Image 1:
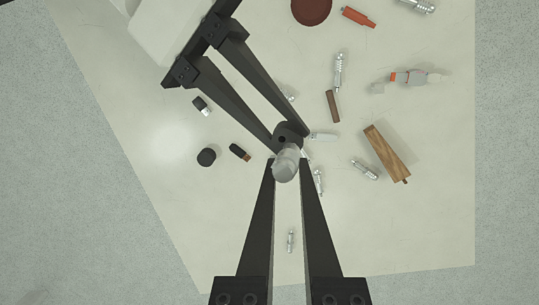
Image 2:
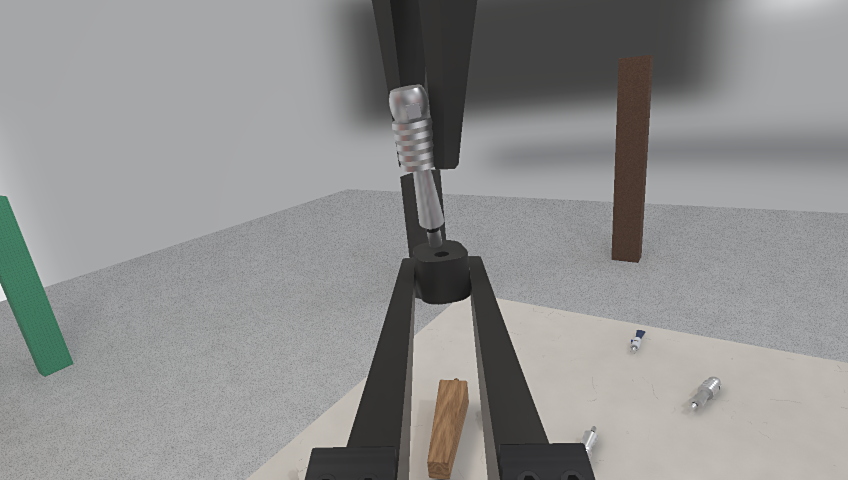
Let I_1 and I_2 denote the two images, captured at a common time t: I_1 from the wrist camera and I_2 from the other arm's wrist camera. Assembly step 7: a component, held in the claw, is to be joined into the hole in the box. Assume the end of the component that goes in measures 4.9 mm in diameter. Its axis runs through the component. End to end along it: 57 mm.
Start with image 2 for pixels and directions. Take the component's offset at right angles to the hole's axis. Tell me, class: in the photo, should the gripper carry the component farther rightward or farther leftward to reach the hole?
It should carry it farther rightward.
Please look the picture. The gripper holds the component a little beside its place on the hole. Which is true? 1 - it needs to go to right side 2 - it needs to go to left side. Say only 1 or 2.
1
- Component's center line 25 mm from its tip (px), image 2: (424, 182)
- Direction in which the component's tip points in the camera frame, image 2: [0.17, 0.88, 0.44]
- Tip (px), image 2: (436, 244)
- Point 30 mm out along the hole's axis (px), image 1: (278, 158)
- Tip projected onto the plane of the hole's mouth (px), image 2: (436, 246)
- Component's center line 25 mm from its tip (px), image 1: (289, 156)
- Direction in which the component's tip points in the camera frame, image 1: [0.16, -0.26, 0.95]
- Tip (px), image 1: (293, 146)
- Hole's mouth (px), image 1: (281, 139)
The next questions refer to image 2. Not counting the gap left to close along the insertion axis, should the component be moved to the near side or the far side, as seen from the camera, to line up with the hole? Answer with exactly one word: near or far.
near
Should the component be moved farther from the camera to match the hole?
No
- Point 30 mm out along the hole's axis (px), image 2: (433, 169)
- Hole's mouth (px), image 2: (441, 254)
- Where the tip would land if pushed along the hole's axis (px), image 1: (293, 145)
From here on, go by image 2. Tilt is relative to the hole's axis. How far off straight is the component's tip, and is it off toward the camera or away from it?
9°, away from the camera
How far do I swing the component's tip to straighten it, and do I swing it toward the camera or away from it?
9°, toward the camera
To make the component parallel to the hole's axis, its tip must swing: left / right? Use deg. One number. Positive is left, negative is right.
5
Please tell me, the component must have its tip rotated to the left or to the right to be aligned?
To the left.
